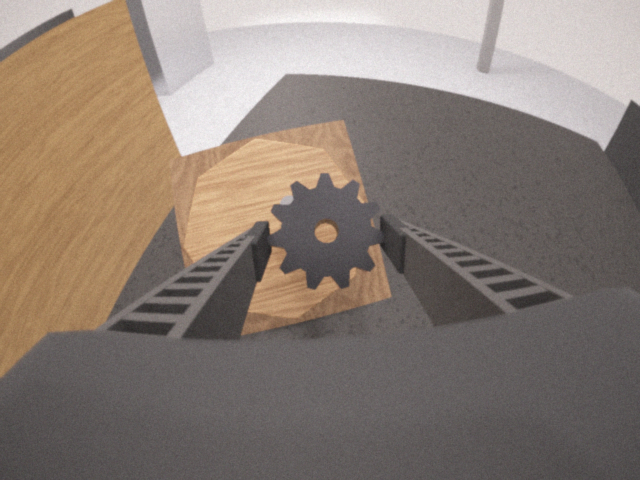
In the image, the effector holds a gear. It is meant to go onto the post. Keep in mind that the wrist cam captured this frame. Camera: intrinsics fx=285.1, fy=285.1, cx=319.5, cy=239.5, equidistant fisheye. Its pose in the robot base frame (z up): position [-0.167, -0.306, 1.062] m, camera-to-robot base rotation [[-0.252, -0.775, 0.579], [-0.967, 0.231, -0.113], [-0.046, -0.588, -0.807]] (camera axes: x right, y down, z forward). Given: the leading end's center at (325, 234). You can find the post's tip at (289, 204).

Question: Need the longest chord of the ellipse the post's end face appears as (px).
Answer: 19 px

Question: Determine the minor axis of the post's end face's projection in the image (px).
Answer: 19 px

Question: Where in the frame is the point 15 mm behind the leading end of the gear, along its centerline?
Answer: (326, 230)

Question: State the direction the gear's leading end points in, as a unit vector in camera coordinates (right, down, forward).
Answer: [-0.01, 0.09, 1.00]

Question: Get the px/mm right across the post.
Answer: 1.8

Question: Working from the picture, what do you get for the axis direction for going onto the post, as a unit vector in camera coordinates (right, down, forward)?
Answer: [-0.09, 0.10, 0.99]

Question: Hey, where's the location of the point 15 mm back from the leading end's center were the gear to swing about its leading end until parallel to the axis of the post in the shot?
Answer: (329, 230)

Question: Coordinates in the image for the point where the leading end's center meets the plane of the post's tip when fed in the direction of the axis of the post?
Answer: (323, 236)

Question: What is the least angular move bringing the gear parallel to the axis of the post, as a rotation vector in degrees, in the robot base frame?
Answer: [4, -1, 2]

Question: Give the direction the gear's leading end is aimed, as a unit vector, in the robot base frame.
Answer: [0.51, -0.08, -0.86]

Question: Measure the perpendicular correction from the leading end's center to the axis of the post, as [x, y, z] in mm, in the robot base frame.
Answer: [18.6, 14.8, 11.4]

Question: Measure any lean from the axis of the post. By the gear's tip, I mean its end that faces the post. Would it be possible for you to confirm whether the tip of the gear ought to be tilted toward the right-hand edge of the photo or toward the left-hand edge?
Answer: It ought to be tilted toward the left-hand edge.

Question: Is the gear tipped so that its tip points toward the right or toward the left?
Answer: Its tip points toward the right.

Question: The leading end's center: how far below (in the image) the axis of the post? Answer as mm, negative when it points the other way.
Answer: 18

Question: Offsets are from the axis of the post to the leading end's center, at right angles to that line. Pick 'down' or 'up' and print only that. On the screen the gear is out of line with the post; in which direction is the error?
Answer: down
